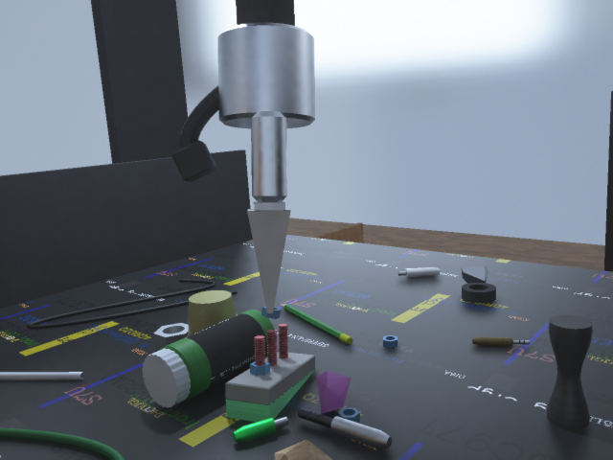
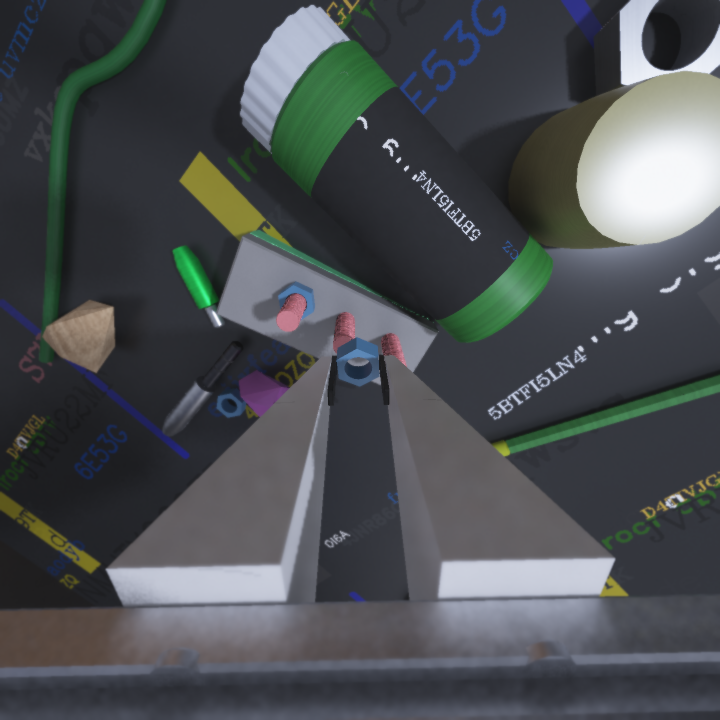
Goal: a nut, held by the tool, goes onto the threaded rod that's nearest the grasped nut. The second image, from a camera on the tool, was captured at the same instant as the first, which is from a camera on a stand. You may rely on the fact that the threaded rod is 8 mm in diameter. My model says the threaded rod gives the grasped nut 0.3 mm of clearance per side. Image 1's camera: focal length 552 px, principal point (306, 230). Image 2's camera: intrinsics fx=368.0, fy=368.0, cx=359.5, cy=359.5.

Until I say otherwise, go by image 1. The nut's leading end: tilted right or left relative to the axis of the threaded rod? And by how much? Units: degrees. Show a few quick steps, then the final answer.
Leading end at (270, 316)
10 mm back along its center line: (272, 304)
If it were straight, that would be at (270, 304)
The difference has a component of 2.4 px right
At about 1.27 px/mm, that's 2.4 / 1.27 = 1.9 mm
Its rear end leans asin(1.9 / 10) = 11° that way, so its leading end points left
So: Left, 11°
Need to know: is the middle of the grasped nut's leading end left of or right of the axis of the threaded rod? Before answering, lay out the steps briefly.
Leading end at (270, 316), threaded rod at (271, 330)
Gap along the axis ≈ 10.1 mm
Pushed straight on, it lands at (270, 329)
Its miss has a component of 1.4 px left
Scale that way ≈ 1.28 px/mm
Offset = 1.4 / 1.28 = 1.1 mm
So: Left
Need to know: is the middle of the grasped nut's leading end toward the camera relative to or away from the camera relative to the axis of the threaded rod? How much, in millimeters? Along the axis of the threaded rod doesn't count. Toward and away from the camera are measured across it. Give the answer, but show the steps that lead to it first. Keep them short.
Image 1: leading end at (270, 316), threaded rod at (271, 330)
Image 2: leading end at (358, 355), threaded rod at (343, 346)
Let g be the gap along the axis, d the offset away from image 1's camera, and s the offset to the right in image 1
s ≈ -1.1 mm
In image 1 it looks 10.9 mm out along the axis: 0.97 g + 0.23 d = 10.9
In image 2 it looks 4.9 mm across the axis (right is positive): 1.0 d + 0.08 s = 4.9
Solving: g = 10.1 mm, d = 5.0 mm
So: Away, 5.0 mm
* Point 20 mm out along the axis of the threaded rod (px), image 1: (271, 305)
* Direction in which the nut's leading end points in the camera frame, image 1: [-0.18, 0.98, 0.04]
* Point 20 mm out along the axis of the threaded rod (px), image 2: (341, 372)
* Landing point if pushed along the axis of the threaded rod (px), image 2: (358, 343)
